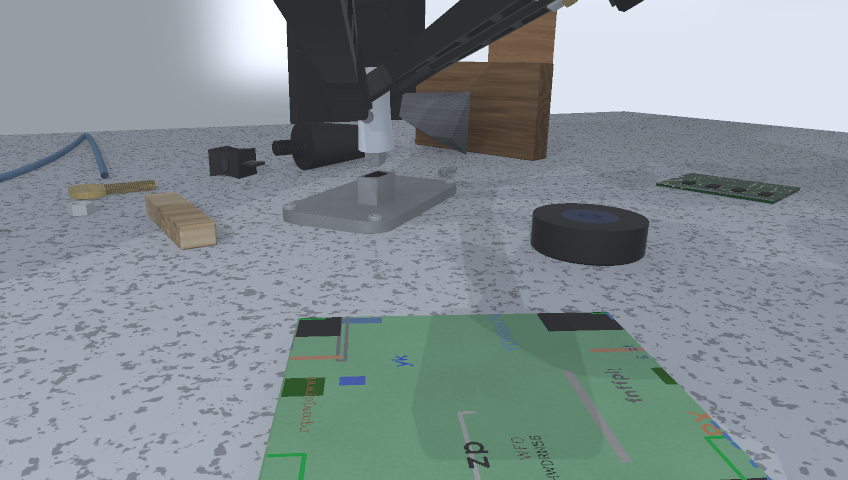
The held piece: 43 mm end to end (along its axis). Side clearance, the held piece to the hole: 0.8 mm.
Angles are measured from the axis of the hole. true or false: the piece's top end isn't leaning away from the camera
true
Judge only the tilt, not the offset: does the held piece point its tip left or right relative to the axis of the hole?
right
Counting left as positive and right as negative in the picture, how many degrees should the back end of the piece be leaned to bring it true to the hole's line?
-4°
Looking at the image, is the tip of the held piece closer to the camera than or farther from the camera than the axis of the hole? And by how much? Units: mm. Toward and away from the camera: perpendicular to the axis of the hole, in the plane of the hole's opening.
Hard to tell from this view: probably between 11.0 mm closer and 1.0 mm farther. I'd look again from closer, or from another side.
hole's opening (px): (376, 174)
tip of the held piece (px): (377, 164)
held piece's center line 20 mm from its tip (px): (374, 121)
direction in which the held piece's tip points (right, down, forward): [0.04, 0.91, 0.42]
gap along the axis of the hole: 5.7 mm
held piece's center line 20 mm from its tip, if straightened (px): (377, 120)
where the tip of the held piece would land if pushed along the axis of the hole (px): (377, 176)
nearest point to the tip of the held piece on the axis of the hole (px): (376, 162)
